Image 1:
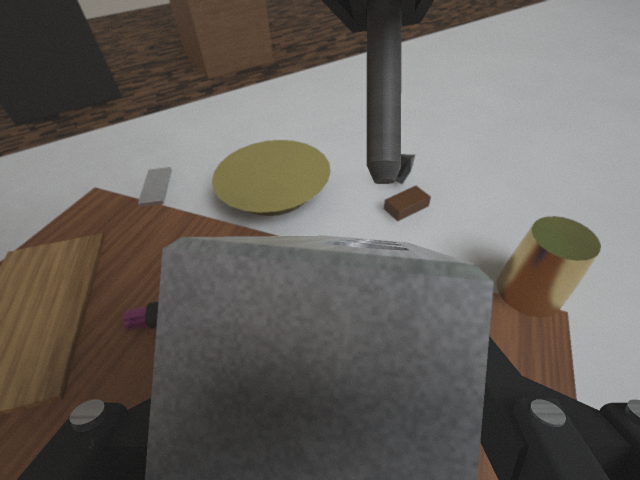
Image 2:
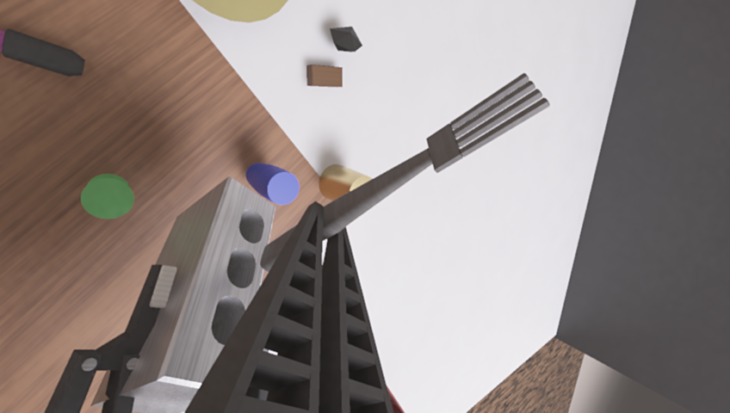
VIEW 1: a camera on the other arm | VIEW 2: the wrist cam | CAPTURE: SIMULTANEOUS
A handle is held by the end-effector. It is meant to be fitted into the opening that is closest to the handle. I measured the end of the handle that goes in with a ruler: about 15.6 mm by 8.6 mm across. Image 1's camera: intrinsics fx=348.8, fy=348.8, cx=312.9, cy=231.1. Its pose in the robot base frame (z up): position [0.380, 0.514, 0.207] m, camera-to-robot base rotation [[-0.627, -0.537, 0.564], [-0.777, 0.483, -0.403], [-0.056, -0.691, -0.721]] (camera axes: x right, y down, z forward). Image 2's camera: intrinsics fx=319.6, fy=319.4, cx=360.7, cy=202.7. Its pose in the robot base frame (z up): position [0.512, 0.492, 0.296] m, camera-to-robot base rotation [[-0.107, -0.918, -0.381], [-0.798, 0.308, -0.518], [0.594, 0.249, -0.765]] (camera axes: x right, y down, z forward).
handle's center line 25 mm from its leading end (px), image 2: [296, 240]
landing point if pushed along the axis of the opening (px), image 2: [245, 271]
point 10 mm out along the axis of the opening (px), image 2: [254, 260]
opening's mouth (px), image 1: [370, 242]
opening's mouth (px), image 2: [242, 267]
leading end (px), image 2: [265, 260]
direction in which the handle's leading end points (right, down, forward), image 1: [0.00, 1.00, 0.00]
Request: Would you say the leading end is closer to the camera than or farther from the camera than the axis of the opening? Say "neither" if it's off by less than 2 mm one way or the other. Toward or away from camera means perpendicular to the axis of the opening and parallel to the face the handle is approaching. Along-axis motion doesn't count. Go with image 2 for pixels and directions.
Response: neither
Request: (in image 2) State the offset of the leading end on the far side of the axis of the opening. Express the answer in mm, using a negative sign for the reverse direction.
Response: 0.3
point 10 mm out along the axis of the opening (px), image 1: [373, 205]
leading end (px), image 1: [383, 181]
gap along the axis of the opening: 16.2 mm
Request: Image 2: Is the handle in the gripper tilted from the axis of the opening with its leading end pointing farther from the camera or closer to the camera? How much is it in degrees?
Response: 3° farther
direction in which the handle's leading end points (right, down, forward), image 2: [-0.74, 0.47, 0.48]
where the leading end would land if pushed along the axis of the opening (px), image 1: [378, 243]
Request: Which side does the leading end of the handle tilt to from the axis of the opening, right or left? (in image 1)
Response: right
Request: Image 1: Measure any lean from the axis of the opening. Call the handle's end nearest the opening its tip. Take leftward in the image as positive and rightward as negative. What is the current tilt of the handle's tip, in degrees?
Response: -4°
